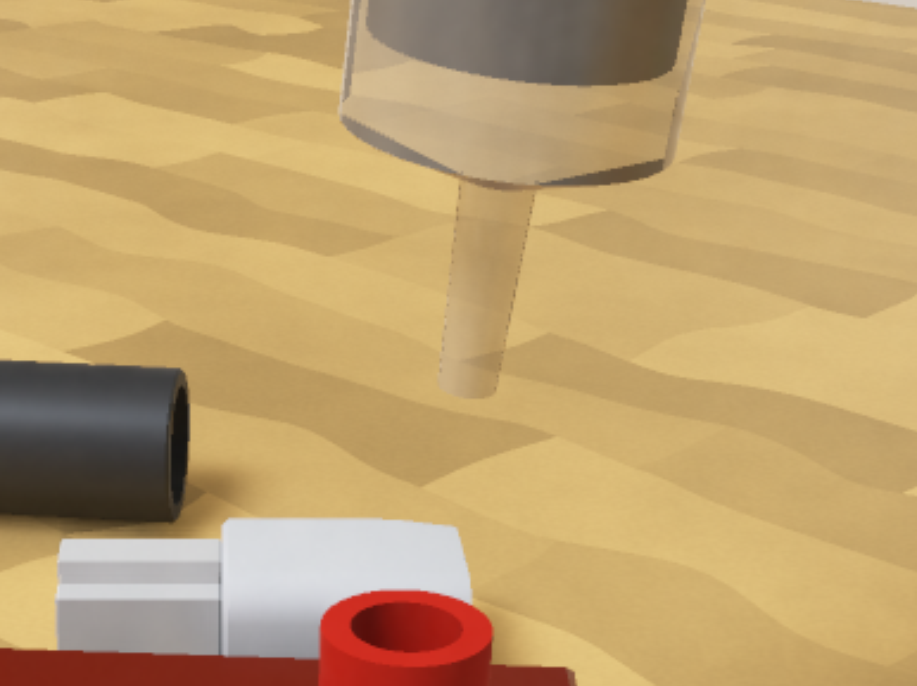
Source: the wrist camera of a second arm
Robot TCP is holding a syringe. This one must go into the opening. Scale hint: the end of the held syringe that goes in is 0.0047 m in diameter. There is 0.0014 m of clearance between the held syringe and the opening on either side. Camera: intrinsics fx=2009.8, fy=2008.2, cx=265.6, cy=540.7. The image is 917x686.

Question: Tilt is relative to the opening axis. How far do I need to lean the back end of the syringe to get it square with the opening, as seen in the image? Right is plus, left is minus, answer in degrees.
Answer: -5°
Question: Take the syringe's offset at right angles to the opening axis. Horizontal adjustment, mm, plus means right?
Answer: -3 mm
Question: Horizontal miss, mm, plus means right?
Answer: 3 mm
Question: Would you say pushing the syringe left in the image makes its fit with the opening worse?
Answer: No
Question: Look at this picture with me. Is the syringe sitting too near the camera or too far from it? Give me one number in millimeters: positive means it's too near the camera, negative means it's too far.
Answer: -2 mm
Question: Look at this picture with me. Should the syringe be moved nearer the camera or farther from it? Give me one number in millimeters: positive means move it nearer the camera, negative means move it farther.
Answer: +2 mm
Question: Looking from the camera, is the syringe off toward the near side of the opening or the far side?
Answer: Far side
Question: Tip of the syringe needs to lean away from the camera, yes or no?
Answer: No
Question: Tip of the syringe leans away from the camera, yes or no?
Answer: Yes
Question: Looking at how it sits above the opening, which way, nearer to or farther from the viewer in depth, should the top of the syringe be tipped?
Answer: Away from the viewer
